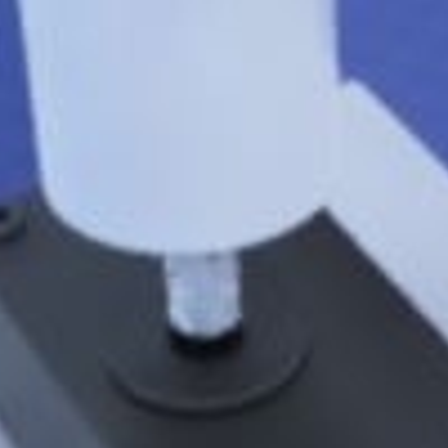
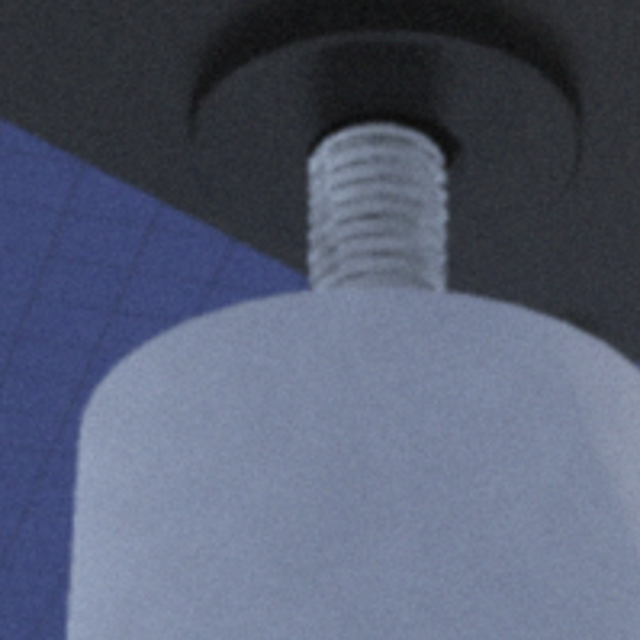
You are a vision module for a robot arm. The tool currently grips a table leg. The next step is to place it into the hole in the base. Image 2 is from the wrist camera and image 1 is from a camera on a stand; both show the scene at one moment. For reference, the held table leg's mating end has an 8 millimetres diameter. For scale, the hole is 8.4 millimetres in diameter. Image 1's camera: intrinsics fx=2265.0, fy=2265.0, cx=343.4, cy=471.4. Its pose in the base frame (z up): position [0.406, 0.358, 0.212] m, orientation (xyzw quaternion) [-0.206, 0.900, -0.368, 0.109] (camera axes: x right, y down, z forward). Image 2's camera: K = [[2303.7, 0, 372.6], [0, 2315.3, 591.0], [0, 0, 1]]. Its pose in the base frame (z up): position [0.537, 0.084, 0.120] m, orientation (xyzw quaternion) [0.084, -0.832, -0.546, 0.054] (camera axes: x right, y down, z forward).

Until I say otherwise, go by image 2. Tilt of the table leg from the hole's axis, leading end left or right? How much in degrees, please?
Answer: 0.2° right
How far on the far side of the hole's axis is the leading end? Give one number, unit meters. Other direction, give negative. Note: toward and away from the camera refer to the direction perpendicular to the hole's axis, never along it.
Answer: -0.0016
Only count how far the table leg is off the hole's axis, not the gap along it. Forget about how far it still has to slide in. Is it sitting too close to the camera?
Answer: Yes
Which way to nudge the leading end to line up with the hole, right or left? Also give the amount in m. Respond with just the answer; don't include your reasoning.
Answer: 0.0004 m right
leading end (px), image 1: (205, 314)
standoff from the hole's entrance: 0.0014 m
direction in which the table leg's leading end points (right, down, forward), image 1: [0.03, 0.76, 0.65]
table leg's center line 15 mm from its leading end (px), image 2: (376, 382)
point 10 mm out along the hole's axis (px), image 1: (198, 265)
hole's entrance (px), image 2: (385, 159)
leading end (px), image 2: (377, 163)
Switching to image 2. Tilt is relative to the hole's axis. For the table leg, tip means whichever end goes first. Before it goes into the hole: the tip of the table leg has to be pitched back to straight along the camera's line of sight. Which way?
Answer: Toward the lens
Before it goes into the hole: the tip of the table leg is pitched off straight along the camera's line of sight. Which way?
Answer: Away from the lens
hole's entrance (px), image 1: (206, 334)
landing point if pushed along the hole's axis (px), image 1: (206, 324)
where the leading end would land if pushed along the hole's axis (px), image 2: (377, 143)
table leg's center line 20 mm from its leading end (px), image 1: (192, 165)
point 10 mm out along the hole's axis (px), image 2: (385, 306)
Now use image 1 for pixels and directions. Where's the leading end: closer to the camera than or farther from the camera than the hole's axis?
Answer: farther
